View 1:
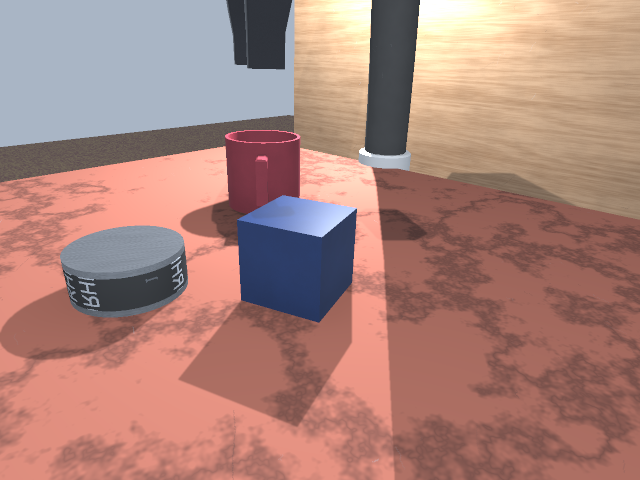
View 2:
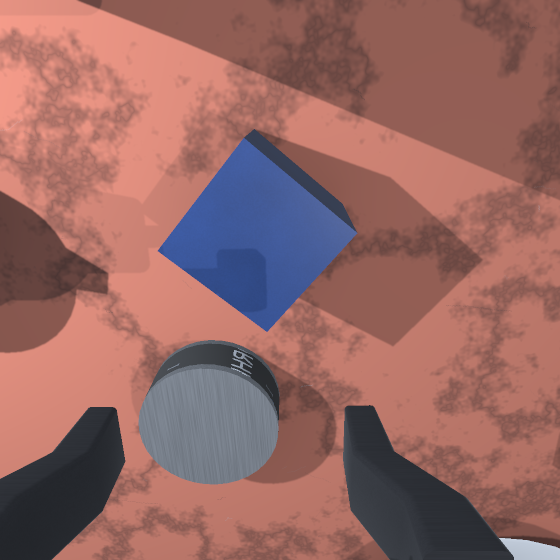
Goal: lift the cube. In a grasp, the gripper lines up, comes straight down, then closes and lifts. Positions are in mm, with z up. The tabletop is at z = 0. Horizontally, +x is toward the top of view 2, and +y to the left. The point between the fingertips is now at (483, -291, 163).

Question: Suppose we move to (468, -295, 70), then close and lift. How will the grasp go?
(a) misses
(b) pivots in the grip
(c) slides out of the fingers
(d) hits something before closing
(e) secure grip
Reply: a

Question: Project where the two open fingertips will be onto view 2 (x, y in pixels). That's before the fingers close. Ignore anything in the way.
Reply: (197, 331) and (329, 330)

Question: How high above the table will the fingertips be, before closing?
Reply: 70 mm
